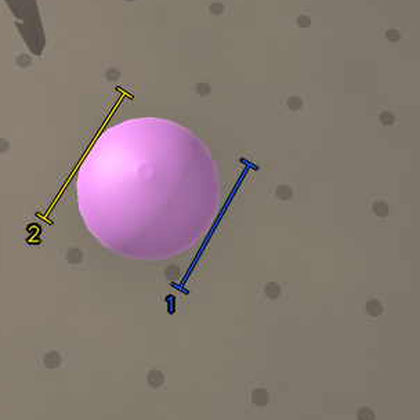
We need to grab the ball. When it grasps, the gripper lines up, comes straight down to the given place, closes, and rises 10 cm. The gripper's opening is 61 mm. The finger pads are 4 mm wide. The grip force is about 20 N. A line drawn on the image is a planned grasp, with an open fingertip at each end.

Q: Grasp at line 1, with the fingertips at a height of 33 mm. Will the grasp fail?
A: Yes
